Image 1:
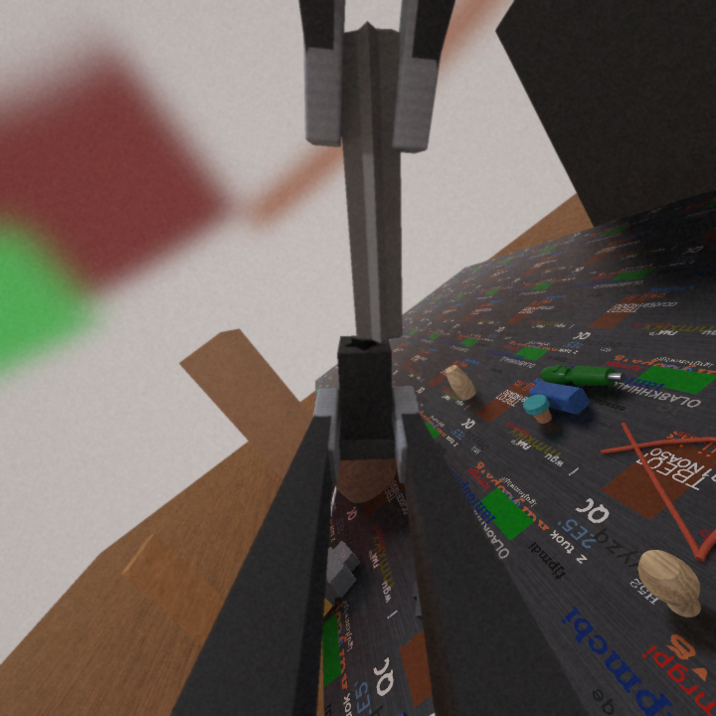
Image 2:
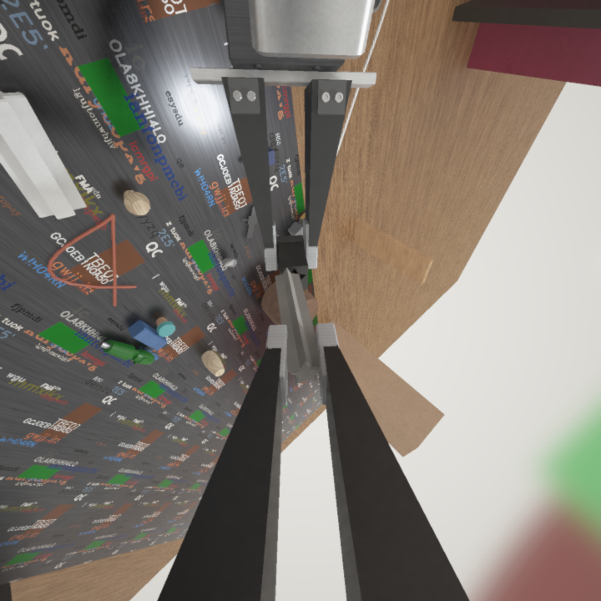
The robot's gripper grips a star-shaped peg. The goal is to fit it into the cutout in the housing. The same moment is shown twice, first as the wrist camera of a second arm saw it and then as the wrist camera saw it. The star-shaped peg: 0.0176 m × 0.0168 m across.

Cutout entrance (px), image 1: (364, 343)
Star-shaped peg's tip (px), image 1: (379, 337)
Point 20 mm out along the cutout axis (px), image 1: (362, 294)
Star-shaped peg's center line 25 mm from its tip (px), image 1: (376, 271)
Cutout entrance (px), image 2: (294, 278)
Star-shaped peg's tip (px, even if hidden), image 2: (287, 277)
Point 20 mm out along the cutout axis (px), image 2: (297, 294)
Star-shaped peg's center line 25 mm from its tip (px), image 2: (291, 297)
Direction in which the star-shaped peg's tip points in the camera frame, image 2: [-0.15, -0.61, 0.78]
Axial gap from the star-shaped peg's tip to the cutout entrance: 3.8 mm
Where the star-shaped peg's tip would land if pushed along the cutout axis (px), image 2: (286, 274)
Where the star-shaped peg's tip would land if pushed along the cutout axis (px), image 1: (379, 346)

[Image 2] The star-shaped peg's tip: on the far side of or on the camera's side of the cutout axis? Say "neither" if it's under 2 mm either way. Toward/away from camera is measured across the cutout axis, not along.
Camera's side

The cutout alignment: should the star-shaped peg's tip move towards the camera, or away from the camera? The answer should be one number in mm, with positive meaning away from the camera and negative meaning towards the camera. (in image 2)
+4.4

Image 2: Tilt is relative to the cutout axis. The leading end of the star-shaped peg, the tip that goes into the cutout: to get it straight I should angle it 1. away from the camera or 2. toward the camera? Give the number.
2

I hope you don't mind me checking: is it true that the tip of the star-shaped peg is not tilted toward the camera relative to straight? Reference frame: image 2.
Yes
